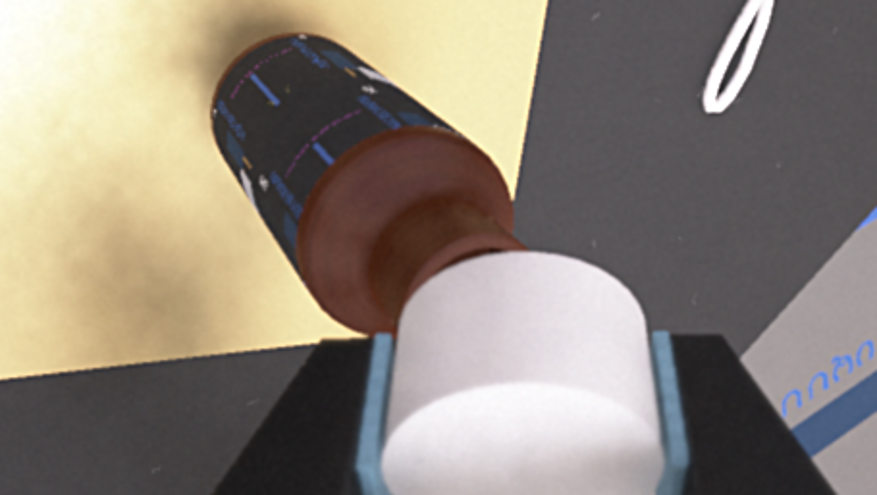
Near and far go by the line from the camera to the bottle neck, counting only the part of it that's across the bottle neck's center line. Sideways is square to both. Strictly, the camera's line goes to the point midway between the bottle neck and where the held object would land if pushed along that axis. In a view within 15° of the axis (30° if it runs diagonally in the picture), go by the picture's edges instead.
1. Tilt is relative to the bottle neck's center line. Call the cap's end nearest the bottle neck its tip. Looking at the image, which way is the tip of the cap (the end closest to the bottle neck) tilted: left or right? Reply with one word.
right
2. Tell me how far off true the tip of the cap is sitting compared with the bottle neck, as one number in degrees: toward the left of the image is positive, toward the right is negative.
-32°
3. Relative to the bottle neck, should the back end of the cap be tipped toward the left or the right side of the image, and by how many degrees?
Toward the right side, 32 degrees
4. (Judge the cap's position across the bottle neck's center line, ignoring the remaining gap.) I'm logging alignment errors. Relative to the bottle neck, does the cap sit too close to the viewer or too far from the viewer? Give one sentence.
It sits too close to the viewer.
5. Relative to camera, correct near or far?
Far
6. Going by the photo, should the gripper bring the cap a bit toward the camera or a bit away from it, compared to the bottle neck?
A bit away from the camera, 22.4 mm.
